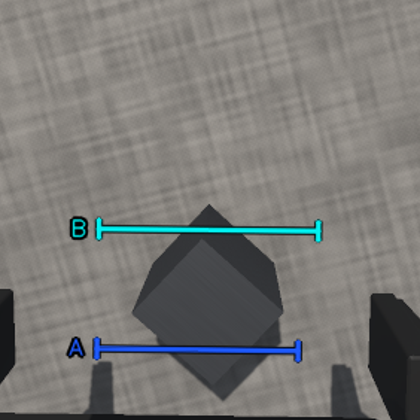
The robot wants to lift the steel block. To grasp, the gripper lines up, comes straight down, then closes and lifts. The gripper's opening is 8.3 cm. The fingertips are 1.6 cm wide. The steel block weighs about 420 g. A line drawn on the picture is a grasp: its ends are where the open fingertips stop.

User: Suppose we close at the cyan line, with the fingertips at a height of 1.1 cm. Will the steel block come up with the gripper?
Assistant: No.
